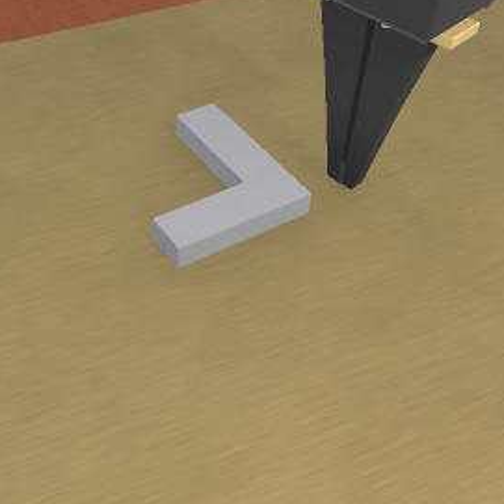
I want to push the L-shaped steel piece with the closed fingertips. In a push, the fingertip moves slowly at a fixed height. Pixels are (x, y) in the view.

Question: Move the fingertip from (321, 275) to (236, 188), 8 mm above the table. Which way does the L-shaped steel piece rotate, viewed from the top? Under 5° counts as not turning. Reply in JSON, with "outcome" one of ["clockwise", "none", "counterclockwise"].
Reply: {"outcome": "none"}
